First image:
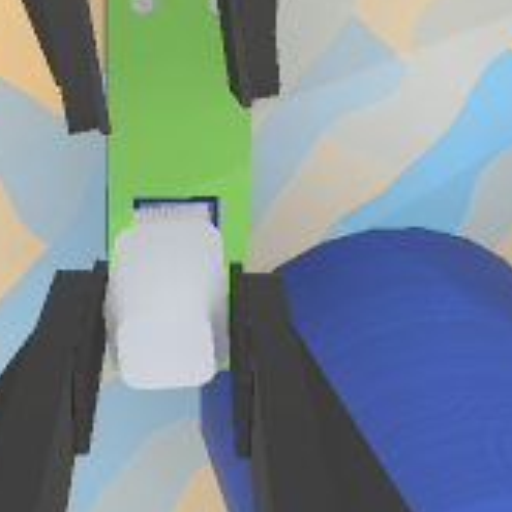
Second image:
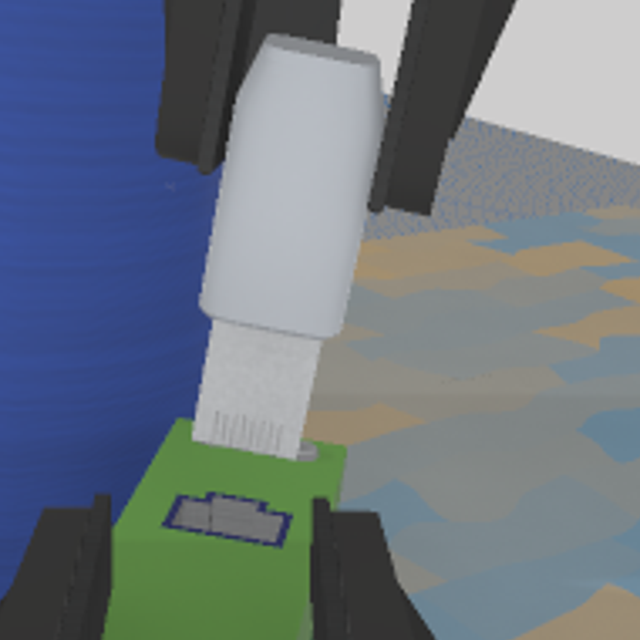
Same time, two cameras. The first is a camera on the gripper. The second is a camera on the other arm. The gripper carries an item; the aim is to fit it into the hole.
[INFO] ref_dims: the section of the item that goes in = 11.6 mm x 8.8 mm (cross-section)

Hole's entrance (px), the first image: [176, 222]
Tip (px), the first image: [172, 226]
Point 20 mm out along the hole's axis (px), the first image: [183, 269]
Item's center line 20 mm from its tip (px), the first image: [169, 277]
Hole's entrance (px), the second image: [228, 520]
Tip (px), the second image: [245, 439]
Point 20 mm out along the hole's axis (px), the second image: [247, 360]
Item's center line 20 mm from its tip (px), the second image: [279, 268]
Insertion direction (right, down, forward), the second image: [-0.11, 0.91, 0.39]
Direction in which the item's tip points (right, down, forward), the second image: [-0.18, 0.90, 0.39]
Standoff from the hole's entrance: 12.2 mm
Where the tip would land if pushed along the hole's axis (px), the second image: [233, 537]
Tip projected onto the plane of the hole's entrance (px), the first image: [168, 200]
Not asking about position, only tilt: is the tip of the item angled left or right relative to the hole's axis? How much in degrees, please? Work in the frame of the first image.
4° right
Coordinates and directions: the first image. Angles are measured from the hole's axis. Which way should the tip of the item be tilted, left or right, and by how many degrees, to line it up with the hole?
Left, 4 degrees
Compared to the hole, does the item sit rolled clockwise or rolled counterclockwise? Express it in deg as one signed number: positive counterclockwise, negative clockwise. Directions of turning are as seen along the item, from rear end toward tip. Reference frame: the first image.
+6
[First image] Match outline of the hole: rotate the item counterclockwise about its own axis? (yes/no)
No
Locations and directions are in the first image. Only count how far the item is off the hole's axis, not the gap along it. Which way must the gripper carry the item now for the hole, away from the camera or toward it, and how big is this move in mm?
Away from the camera, 4.2 mm.
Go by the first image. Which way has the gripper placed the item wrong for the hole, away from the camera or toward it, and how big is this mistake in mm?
Toward the camera, 4.2 mm.
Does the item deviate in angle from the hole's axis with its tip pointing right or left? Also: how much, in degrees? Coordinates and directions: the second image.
4° left
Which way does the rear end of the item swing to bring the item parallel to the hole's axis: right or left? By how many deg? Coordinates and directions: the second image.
4° left
